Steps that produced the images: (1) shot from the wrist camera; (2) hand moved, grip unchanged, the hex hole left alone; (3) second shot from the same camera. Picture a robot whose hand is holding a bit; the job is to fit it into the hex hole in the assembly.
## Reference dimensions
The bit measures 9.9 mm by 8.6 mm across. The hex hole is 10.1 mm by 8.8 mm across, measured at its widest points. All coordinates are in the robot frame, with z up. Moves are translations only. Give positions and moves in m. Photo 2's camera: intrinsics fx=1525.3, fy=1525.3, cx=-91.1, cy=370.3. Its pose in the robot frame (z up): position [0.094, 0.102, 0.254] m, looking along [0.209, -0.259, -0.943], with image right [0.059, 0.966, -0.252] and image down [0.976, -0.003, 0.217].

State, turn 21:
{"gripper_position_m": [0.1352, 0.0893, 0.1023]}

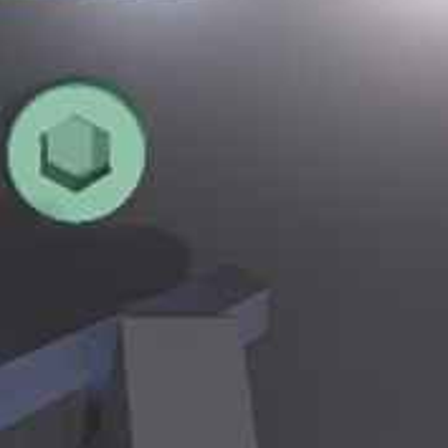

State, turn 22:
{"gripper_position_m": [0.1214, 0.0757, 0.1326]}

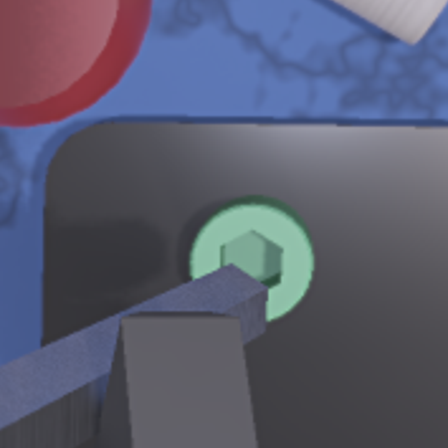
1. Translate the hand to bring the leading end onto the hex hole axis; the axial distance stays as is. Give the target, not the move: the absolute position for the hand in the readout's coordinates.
[0.1243, 0.0758, 0.1326]
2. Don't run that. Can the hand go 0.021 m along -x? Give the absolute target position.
[0.1004, 0.0757, 0.1326]
